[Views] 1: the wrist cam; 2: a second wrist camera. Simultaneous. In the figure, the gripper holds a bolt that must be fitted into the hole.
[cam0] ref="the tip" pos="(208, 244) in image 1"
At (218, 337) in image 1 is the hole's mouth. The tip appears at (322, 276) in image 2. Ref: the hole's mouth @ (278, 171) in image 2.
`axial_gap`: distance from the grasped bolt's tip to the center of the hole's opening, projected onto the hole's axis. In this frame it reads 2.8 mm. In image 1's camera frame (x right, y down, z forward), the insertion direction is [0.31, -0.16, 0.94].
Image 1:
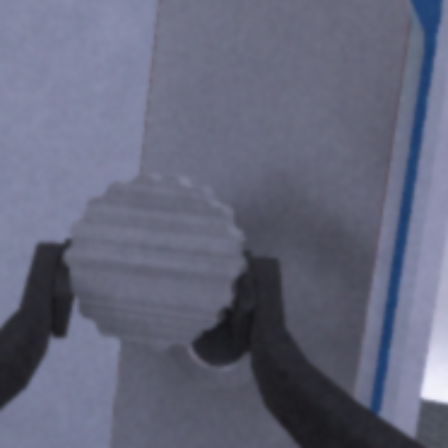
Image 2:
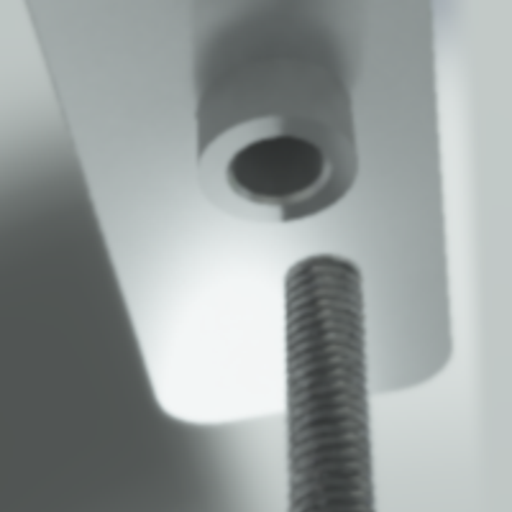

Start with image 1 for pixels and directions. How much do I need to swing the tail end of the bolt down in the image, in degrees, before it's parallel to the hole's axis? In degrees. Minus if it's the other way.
1

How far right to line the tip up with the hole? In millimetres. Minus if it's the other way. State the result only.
1.3

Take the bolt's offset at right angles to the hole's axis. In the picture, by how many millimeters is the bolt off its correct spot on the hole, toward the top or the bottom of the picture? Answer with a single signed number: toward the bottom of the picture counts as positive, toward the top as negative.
-13.2 mm

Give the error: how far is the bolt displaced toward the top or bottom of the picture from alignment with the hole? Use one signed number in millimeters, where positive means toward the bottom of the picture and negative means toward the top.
-13.2 mm

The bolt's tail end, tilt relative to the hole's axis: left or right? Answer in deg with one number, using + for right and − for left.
2

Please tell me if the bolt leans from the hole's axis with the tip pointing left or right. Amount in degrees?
left, 2 degrees
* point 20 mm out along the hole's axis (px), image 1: (190, 358)
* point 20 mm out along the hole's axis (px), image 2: (290, 351)
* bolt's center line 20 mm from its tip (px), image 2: (329, 461)
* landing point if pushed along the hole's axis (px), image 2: (320, 253)
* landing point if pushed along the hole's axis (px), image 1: (212, 243)

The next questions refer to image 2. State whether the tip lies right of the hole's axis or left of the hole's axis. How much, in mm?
right, 3.4 mm

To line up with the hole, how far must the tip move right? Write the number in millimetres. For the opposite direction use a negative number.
-3.4

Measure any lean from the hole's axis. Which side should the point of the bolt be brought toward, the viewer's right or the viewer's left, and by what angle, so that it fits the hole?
The viewer's left, 2°

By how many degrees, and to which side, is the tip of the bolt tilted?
2° to the right
